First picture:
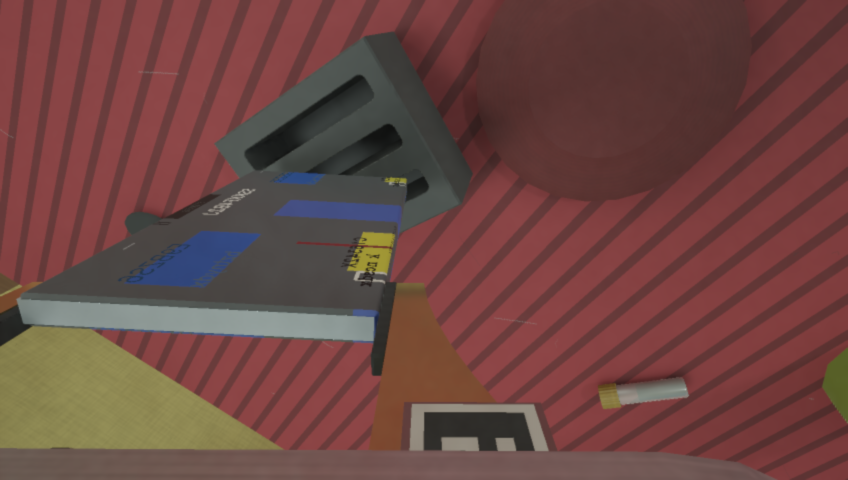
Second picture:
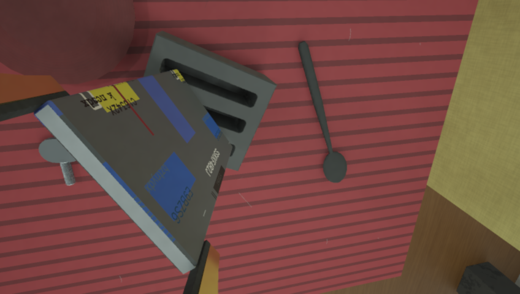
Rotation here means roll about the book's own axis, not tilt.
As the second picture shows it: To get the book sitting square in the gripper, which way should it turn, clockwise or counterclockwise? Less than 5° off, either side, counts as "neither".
neither
